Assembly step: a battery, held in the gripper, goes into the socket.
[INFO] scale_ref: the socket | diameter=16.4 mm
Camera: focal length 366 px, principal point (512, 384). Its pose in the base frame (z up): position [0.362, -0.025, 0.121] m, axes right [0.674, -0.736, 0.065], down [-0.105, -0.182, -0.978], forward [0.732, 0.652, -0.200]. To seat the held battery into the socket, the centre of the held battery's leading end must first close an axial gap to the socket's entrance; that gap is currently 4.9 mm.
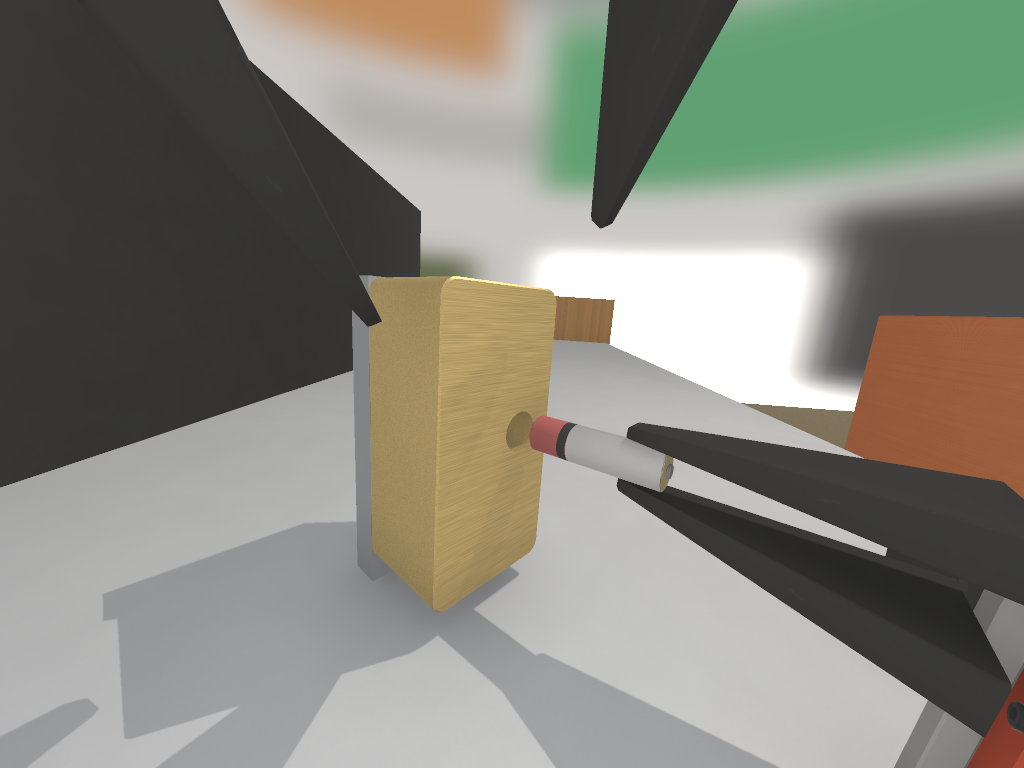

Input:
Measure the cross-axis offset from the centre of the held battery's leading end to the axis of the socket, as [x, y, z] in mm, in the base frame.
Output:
[-6.1, 0.0, 0.4]

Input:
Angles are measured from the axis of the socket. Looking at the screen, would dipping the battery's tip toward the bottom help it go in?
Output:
No

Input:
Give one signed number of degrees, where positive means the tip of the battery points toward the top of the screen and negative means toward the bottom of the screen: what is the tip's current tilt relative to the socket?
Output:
-2

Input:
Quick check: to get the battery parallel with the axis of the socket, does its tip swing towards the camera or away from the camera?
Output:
away

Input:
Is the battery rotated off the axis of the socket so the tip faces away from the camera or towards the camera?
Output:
towards

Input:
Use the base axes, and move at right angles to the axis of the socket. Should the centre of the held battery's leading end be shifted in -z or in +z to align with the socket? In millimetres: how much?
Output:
+z, 0.4 mm

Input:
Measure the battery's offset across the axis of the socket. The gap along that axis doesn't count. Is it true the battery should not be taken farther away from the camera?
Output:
Yes

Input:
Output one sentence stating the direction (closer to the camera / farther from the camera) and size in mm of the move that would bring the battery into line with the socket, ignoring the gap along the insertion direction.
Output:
Move it 5.7 mm closer to the camera.

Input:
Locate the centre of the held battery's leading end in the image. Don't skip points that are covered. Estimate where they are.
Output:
(538, 432)

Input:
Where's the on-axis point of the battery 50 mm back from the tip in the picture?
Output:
(667, 470)

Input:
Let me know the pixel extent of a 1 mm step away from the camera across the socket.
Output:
1.5

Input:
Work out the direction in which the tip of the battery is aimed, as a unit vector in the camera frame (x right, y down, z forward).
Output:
[-0.79, -0.17, 0.59]

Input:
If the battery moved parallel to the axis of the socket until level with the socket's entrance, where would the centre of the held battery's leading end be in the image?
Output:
(529, 429)

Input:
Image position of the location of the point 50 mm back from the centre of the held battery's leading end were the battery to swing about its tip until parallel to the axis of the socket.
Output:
(663, 475)

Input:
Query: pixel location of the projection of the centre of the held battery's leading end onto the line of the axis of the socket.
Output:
(529, 434)
